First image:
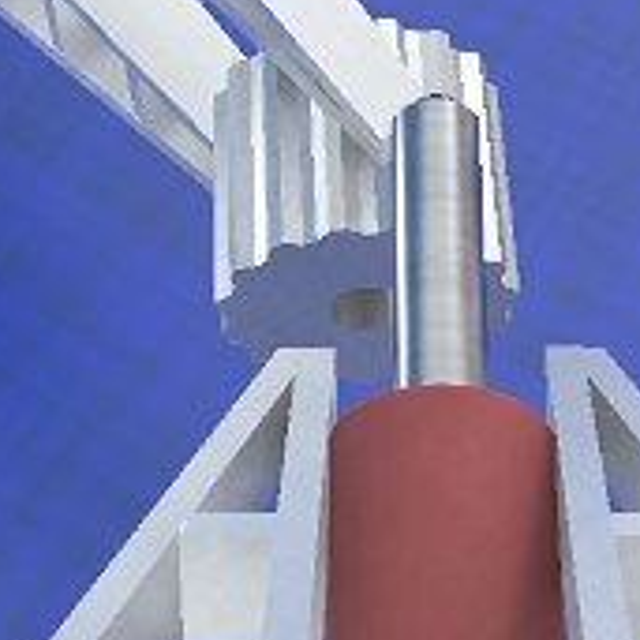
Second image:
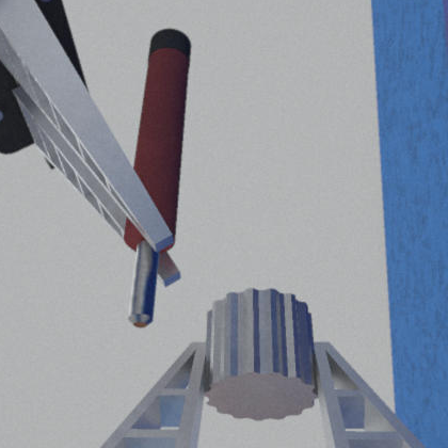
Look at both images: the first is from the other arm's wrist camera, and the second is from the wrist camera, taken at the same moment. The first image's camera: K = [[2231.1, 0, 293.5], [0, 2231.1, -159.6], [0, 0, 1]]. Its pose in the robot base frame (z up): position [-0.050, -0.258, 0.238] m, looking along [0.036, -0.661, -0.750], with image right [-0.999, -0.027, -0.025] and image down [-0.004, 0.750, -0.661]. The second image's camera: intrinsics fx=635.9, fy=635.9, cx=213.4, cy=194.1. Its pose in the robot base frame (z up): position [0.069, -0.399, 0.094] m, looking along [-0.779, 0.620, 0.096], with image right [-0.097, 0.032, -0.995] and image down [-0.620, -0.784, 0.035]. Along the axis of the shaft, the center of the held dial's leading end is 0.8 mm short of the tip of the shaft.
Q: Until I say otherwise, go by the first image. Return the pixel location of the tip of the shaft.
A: [435, 107]
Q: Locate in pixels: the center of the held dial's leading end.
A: [367, 309]
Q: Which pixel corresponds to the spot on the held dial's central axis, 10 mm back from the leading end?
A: [359, 188]
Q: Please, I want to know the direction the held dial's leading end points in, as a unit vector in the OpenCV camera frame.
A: [0.03, 0.74, -0.67]
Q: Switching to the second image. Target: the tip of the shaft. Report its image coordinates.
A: [140, 324]
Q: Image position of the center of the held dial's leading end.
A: [259, 316]
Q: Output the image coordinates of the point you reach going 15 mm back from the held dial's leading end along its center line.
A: [260, 385]
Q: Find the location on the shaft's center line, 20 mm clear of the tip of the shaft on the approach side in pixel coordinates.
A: [129, 417]
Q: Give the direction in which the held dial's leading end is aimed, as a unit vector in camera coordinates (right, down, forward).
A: [0.03, -0.74, 0.67]
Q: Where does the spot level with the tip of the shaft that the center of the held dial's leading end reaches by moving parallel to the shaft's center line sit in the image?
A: [258, 313]
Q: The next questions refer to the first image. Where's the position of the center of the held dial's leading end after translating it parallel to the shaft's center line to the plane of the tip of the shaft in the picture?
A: [367, 319]
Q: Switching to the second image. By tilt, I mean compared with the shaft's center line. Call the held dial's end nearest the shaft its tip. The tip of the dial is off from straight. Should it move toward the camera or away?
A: toward
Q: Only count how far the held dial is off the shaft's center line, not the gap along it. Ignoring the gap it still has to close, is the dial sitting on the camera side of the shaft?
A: Yes
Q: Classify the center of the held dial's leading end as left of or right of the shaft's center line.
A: Right
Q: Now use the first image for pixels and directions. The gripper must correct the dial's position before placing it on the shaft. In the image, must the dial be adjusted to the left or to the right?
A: To the right
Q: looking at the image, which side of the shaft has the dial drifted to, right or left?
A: left
